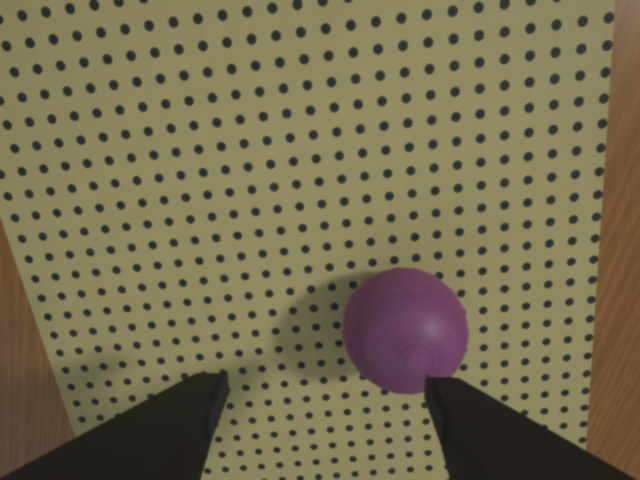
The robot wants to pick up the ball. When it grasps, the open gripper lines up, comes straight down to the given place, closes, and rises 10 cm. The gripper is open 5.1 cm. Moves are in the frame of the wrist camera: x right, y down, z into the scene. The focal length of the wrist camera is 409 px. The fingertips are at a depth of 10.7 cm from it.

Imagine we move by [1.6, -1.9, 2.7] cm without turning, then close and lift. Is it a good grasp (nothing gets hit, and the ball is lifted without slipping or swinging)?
No.

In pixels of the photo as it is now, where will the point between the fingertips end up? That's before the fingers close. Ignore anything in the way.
[372, 297]

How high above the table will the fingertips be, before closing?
3.0 cm

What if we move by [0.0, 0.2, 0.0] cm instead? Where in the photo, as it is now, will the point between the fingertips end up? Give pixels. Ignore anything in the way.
[326, 390]

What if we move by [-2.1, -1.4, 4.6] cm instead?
[267, 304]

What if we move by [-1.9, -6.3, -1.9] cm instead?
[241, 122]

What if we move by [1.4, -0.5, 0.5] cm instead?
[377, 359]

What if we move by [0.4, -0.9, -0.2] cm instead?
[341, 351]

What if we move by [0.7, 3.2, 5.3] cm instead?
[341, 419]
